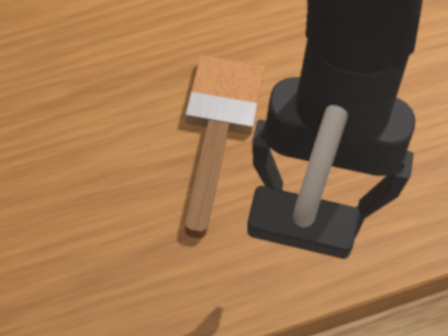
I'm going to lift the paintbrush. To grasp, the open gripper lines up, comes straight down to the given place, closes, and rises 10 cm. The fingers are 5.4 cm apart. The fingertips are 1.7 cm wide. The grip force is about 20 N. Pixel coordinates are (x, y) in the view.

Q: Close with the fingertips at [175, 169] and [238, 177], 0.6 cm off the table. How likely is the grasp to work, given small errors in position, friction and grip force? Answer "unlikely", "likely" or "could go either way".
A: likely
